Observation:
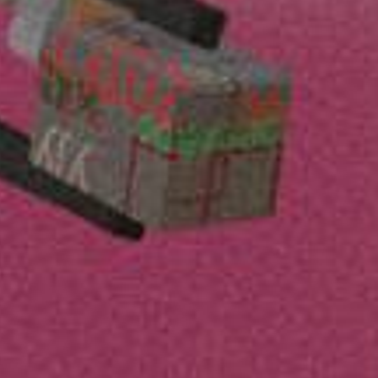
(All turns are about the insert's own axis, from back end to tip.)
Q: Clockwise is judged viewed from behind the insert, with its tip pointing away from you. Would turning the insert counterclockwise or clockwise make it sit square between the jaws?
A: counterclockwise
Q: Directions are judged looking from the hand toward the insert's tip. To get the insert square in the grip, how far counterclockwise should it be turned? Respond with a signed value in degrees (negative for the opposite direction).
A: 18
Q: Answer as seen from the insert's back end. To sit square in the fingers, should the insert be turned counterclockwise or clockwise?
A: counterclockwise
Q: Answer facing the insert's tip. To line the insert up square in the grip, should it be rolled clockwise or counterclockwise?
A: clockwise
